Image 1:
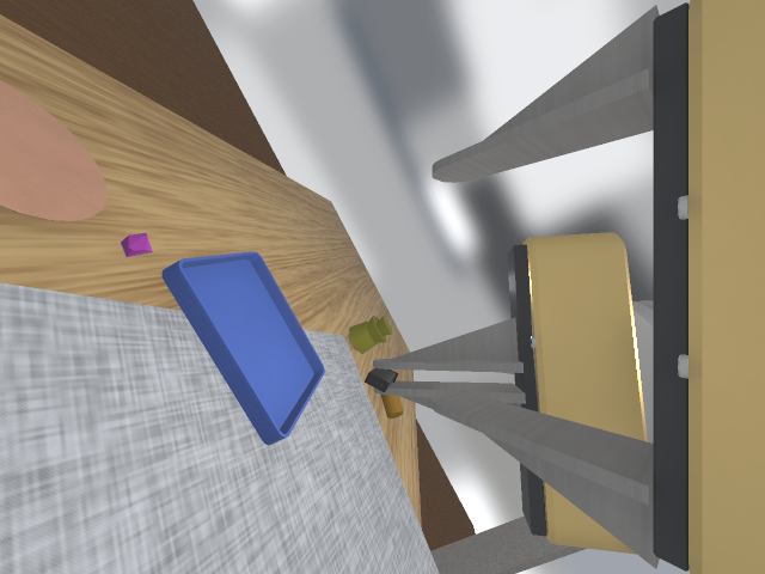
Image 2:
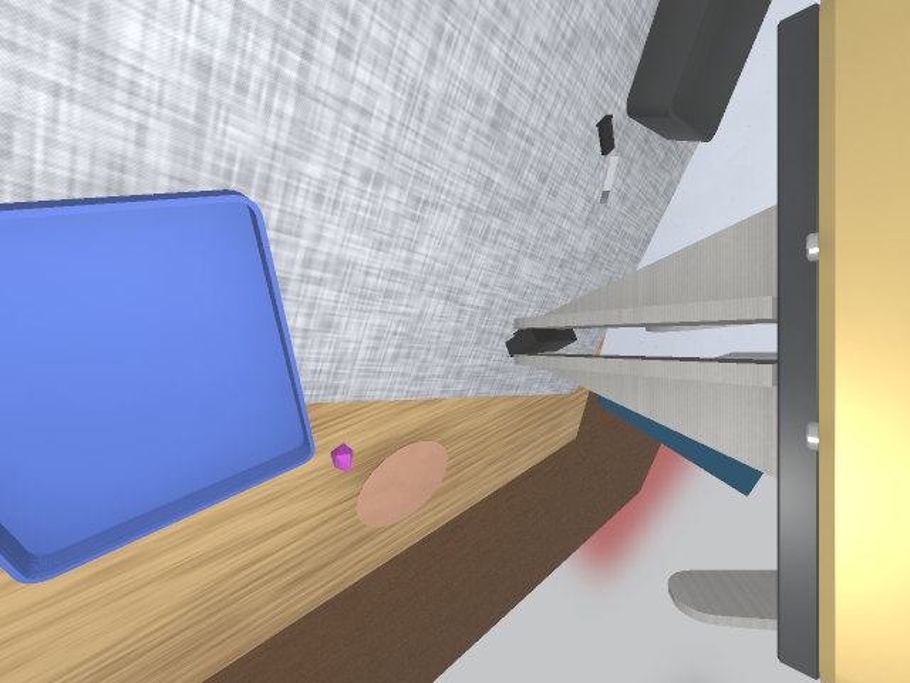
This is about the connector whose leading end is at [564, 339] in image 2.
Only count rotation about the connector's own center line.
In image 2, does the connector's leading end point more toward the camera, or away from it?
Away
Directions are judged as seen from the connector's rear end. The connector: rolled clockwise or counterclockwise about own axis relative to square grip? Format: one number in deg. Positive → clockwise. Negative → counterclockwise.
-26
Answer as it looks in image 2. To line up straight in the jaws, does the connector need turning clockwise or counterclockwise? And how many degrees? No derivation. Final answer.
Clockwise, 26 degrees
